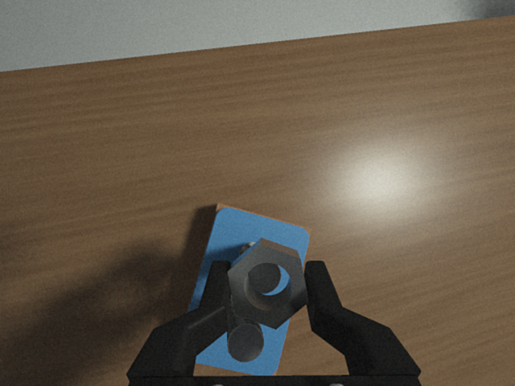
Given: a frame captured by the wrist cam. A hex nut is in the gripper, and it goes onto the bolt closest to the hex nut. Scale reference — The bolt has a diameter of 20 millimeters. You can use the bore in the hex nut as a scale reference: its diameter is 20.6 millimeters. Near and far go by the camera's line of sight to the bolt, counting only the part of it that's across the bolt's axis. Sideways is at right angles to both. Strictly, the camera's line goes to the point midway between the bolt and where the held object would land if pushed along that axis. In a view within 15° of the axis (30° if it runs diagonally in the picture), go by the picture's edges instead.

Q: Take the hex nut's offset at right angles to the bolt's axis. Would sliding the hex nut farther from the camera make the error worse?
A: No
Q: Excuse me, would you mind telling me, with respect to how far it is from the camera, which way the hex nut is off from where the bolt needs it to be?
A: Too near the camera
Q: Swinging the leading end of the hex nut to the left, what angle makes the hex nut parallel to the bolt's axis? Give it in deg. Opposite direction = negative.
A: 11
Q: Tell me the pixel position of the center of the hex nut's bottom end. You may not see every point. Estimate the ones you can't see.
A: [268, 274]
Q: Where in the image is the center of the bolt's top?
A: [263, 275]
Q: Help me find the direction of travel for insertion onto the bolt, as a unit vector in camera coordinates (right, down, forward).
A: [-0.13, 0.08, 0.99]
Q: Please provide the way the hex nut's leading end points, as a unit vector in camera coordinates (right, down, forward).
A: [0.06, 0.02, 1.00]
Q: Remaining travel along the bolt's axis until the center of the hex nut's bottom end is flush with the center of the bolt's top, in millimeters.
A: 11 mm
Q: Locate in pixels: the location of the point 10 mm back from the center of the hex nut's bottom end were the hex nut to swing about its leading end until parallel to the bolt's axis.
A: [272, 279]
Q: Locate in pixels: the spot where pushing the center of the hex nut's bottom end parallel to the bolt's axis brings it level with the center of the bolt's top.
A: [265, 269]
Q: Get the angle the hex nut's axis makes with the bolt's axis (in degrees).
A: 11
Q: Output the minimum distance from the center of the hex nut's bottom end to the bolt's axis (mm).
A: 4
